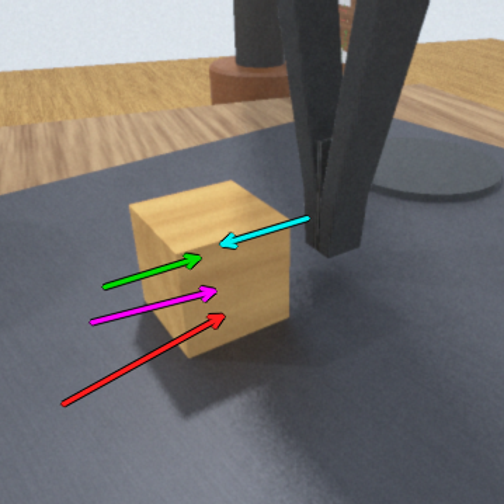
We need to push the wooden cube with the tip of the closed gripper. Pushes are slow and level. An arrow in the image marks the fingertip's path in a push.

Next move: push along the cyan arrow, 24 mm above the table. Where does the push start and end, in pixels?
From [307, 218] to [222, 244]

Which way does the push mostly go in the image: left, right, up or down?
left

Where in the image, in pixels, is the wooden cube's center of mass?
[211, 262]

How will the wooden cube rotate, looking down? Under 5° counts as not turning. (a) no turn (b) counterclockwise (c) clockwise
a
